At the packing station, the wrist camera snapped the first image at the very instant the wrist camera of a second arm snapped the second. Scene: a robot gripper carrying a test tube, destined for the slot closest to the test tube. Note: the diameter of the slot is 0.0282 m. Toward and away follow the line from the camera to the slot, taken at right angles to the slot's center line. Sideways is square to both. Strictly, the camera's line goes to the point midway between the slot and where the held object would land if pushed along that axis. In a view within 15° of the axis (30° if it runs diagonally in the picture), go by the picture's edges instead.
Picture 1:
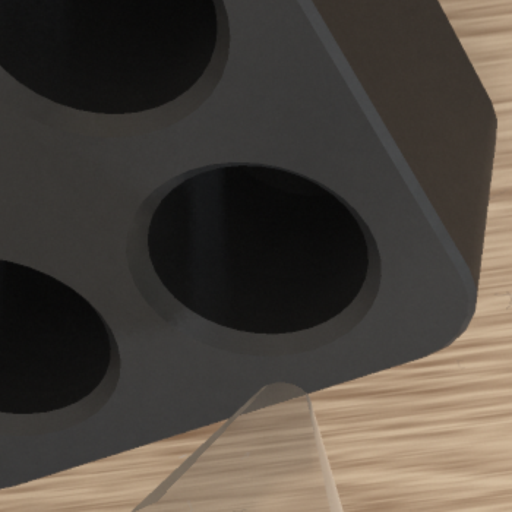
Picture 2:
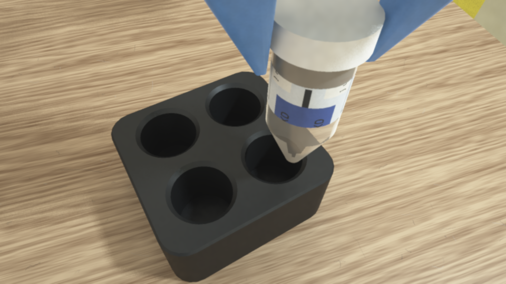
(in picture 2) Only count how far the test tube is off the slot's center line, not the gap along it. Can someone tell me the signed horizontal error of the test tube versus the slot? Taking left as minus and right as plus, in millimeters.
+8.7 mm

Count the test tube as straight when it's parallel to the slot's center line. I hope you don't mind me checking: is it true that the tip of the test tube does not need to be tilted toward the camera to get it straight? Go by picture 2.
Yes

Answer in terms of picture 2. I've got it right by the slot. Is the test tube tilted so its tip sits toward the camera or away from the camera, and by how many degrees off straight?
Tip toward the camera, 2°

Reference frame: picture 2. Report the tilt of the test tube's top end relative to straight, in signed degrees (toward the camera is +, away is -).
-2°

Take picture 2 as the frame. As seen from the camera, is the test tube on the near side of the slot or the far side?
near

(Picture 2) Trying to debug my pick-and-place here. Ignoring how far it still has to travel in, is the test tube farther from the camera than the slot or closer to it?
Closer

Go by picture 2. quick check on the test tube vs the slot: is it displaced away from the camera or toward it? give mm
toward the camera, 7.9 mm
